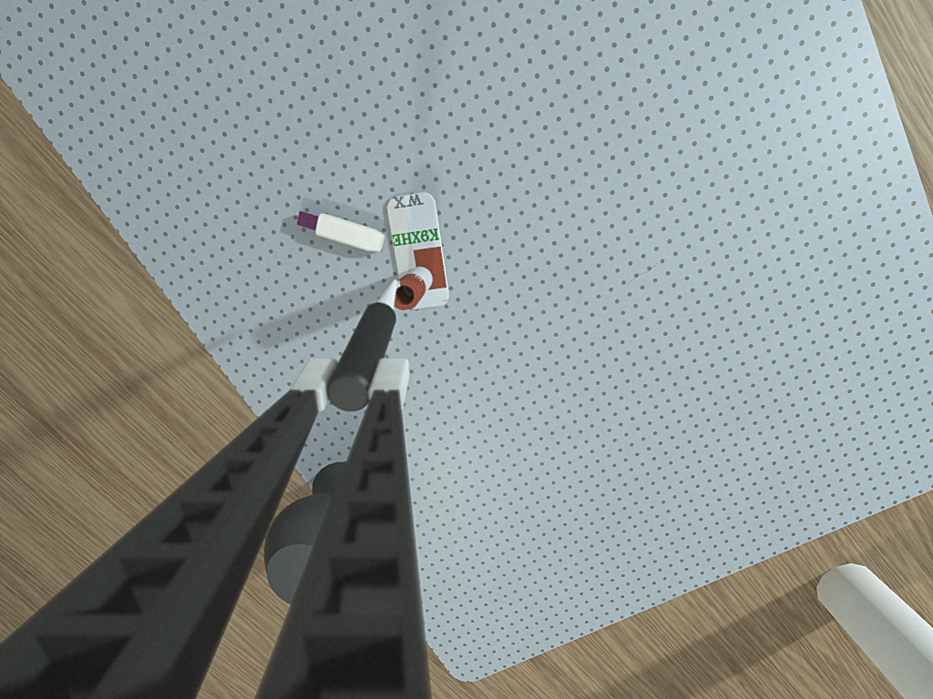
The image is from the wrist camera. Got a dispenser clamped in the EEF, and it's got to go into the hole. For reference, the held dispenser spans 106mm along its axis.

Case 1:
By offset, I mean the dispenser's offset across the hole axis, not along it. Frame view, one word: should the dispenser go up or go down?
down
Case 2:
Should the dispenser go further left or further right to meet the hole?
right
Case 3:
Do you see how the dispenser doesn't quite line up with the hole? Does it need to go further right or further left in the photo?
It needs to go further right.
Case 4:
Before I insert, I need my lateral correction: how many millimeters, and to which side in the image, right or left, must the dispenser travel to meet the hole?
3.4 mm, right
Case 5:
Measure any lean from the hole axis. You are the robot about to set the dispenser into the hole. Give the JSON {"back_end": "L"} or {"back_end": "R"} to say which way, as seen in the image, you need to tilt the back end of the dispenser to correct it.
{"back_end": "L"}
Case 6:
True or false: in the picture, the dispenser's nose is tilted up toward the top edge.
True
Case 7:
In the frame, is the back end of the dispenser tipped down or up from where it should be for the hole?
down
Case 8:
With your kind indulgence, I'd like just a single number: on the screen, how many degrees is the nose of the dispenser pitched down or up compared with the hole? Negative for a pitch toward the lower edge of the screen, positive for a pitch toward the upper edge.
+9°
